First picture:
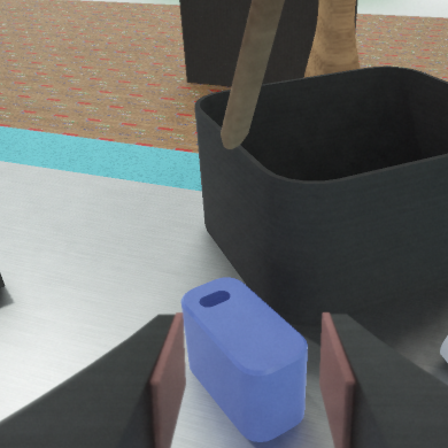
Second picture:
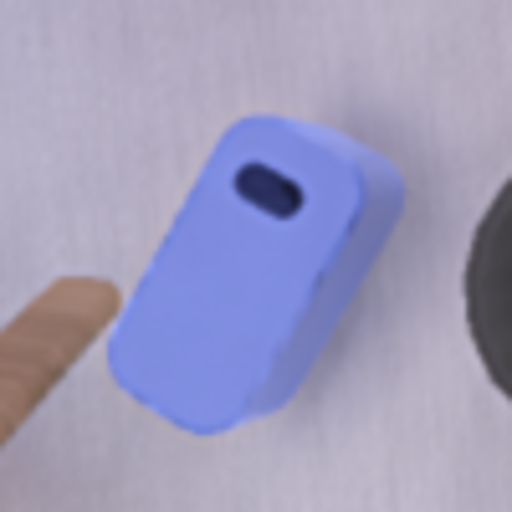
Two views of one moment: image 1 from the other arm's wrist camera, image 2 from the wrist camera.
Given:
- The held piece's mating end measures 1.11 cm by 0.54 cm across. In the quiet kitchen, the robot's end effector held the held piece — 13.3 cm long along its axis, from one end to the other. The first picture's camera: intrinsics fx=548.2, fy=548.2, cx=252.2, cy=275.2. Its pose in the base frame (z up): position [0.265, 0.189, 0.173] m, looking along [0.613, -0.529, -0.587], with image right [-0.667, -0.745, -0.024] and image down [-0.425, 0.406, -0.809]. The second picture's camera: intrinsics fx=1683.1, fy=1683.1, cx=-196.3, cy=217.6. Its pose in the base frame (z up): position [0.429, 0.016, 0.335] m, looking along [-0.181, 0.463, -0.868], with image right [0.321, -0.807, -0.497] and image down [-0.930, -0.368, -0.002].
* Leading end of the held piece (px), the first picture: (231, 144)
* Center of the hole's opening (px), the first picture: (215, 298)
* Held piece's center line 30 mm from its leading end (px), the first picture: (256, 47)
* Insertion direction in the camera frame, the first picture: [0.02, 0.81, 0.59]
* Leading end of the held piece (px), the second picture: (93, 288)
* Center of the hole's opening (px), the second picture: (268, 190)
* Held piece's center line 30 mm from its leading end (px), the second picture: (21, 364)
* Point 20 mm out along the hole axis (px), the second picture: (237, 188)
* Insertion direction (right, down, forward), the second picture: [0.50, 0.00, 0.87]
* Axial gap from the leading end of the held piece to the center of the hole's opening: 70 mm
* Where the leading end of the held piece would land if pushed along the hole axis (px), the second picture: (229, 275)
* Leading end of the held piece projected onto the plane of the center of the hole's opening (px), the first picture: (240, 319)
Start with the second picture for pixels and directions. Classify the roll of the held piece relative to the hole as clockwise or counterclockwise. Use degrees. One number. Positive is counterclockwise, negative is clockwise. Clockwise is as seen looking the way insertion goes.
24
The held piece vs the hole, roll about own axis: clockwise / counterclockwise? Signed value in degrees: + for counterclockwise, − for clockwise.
24
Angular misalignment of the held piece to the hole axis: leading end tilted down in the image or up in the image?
Up
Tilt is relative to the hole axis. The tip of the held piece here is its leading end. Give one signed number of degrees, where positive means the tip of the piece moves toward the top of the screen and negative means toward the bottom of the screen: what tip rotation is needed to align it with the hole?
-17
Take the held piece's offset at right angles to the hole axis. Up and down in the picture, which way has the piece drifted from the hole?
Down
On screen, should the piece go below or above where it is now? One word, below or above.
above
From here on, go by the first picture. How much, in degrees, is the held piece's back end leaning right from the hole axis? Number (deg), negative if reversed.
15
